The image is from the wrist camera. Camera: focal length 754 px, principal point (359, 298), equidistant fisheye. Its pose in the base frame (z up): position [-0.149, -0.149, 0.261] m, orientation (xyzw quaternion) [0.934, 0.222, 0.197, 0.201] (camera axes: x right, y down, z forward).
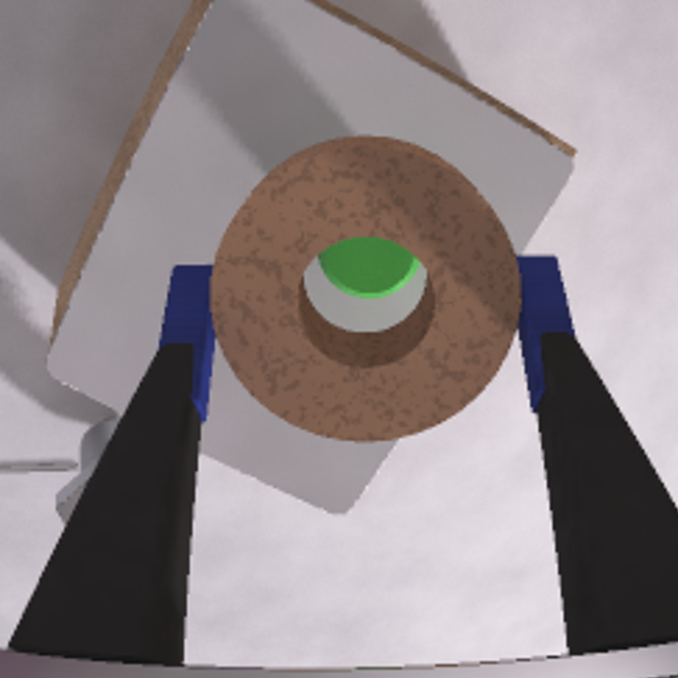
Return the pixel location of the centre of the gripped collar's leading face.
(365, 275)
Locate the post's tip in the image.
(370, 251)
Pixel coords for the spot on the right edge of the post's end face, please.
(414, 248)
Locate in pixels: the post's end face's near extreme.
(366, 208)
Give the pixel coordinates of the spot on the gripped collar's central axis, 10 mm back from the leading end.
(365, 289)
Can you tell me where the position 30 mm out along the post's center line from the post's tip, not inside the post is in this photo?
(374, 294)
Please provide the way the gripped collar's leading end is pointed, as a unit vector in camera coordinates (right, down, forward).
[0.00, -0.32, 0.95]
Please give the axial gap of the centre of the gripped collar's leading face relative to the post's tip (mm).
19
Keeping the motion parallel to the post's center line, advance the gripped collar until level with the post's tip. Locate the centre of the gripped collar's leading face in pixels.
(363, 249)
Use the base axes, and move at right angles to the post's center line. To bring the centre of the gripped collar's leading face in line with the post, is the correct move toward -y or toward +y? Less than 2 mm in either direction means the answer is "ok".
ok
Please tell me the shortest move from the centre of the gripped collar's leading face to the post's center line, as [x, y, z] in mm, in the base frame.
[1.5, 0.4, 0.5]
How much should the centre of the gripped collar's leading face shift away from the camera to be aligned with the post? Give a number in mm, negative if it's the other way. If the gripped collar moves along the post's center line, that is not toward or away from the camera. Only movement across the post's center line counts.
1
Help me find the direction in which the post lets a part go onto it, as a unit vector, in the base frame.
[0.30, 0.00, -0.95]
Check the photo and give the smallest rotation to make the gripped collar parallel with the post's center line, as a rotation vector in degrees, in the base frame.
[1, 1, 0]
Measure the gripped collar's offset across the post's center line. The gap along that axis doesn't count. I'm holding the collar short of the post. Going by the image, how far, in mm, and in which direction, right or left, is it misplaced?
2 mm, left
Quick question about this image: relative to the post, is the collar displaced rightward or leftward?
It's displaced leftward.
